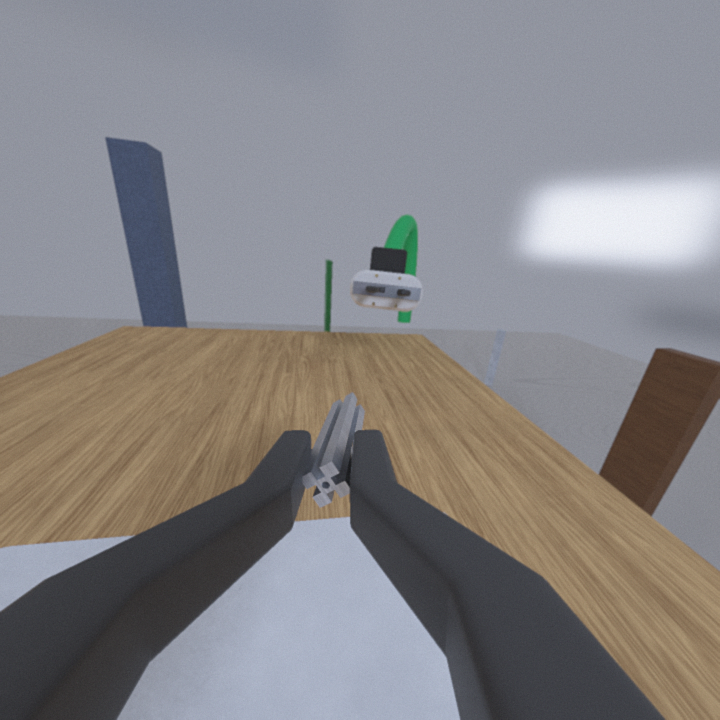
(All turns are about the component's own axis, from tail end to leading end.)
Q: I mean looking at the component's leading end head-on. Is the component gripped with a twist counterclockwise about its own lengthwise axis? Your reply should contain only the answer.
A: No

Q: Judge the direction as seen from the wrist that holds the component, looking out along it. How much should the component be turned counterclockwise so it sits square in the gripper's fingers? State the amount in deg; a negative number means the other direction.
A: -31
